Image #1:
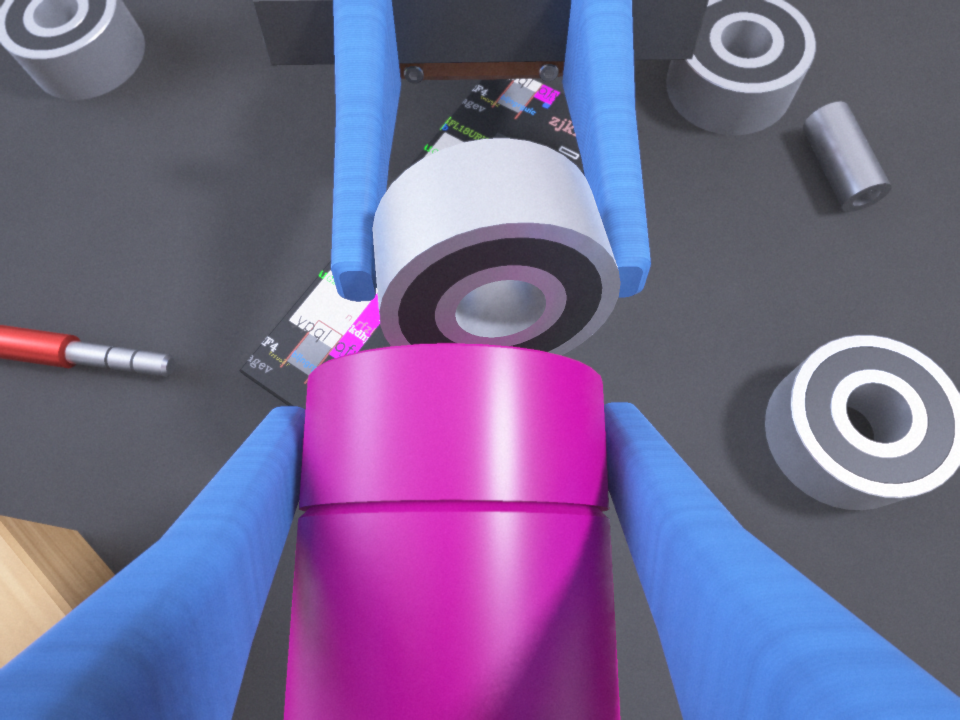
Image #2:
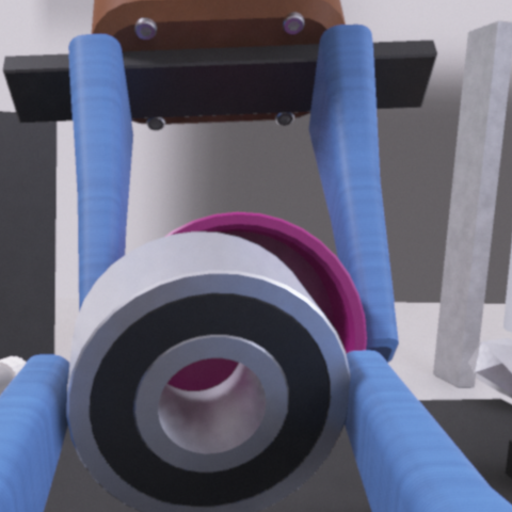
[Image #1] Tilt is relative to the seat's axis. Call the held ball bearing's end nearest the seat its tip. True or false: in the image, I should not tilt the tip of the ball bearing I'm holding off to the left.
False

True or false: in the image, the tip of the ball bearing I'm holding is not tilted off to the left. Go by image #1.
True

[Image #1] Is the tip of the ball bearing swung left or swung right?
It's swung right.

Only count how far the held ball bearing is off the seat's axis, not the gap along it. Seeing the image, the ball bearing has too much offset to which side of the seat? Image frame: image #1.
The right

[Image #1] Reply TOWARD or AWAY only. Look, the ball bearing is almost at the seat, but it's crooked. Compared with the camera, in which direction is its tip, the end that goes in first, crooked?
TOWARD

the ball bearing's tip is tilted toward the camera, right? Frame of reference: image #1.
yes
